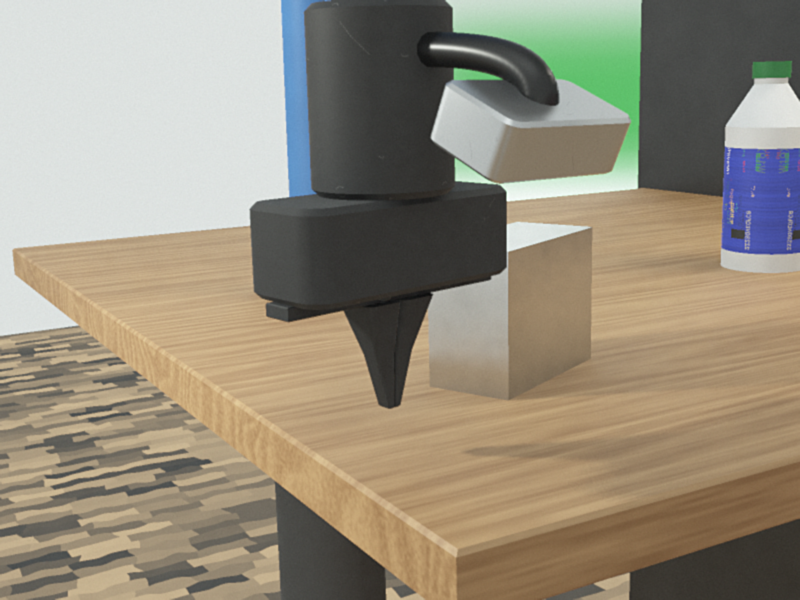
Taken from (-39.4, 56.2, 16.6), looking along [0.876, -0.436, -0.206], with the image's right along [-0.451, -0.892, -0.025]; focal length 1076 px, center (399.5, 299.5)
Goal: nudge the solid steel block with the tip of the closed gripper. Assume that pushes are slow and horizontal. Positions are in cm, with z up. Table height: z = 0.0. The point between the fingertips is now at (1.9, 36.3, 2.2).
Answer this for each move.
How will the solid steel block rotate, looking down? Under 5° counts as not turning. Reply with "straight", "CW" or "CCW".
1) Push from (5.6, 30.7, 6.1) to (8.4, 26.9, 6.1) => straight
